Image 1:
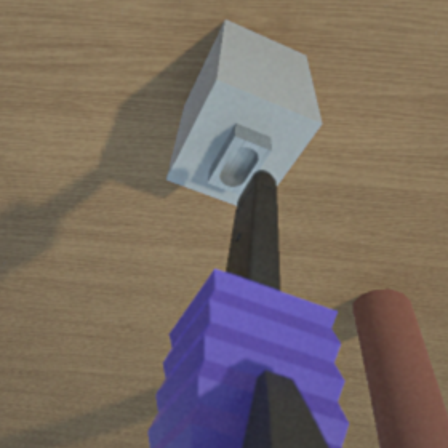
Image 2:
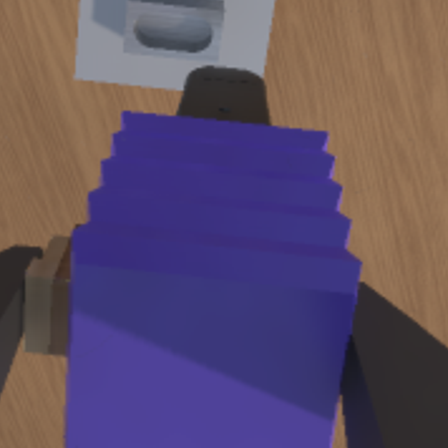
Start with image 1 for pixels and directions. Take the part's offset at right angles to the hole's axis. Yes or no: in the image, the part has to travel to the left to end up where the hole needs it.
Yes
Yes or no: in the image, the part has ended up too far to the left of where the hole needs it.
No
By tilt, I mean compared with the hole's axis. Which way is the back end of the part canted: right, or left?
It's canted left.
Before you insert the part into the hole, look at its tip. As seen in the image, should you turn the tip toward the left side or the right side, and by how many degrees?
The left side, 3 degrees
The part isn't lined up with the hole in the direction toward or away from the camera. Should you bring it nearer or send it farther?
Farther
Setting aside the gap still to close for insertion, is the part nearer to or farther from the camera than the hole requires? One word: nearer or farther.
nearer
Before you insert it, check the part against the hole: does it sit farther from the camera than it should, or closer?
Closer
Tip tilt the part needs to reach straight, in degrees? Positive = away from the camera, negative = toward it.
+2°
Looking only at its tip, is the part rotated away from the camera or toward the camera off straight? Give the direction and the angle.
Toward the camera, 2°
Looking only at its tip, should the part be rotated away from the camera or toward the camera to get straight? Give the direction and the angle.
Away from the camera, 2°
